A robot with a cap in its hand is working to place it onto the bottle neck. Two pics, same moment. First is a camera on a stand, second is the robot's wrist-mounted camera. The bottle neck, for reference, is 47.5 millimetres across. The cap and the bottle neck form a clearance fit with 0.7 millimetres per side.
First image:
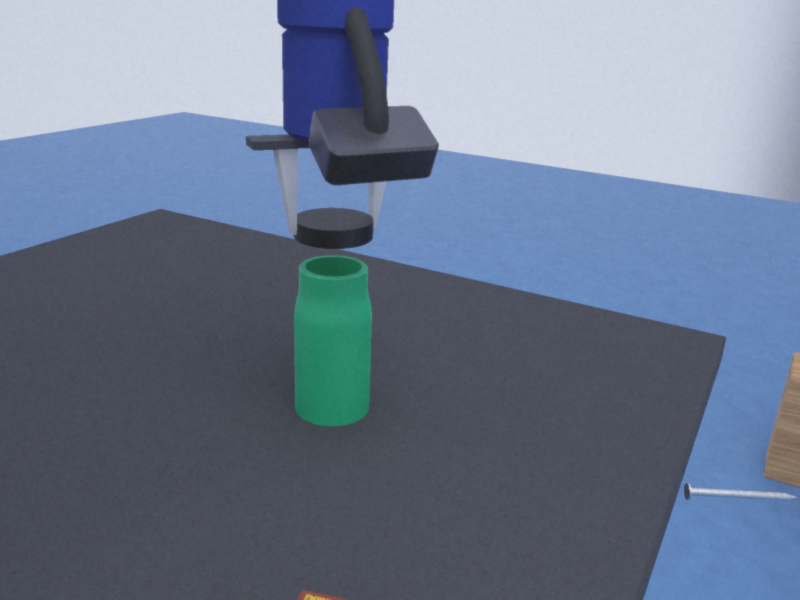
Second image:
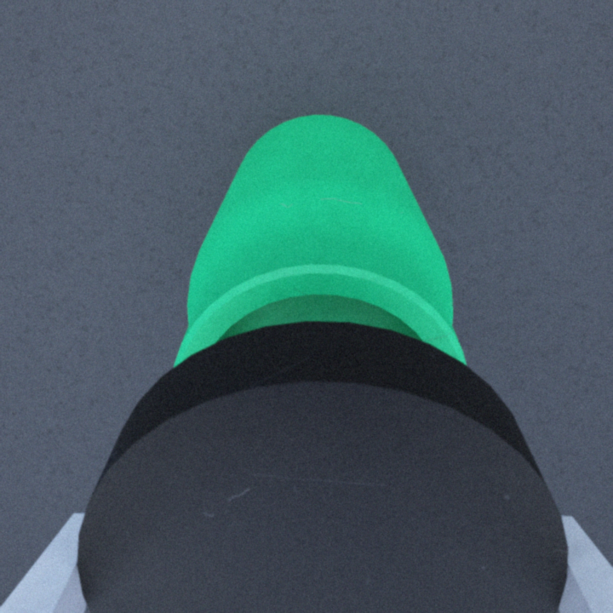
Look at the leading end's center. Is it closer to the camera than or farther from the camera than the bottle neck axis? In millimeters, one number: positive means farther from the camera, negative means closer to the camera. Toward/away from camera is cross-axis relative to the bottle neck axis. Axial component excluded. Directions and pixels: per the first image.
0.6
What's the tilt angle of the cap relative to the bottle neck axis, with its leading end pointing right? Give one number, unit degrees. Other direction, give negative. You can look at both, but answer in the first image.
0
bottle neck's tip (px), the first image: x=333, y=266
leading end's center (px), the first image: x=333, y=236
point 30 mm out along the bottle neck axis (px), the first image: x=334, y=224
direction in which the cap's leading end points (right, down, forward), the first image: [-0.04, 0.92, 0.38]
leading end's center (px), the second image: x=320, y=505
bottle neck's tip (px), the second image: x=319, y=405
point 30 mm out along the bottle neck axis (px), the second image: x=320, y=555
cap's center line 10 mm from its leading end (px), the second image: x=320, y=568
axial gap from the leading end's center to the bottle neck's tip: 21.3 mm
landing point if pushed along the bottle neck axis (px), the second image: x=320, y=408
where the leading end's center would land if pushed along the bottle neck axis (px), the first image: x=333, y=265
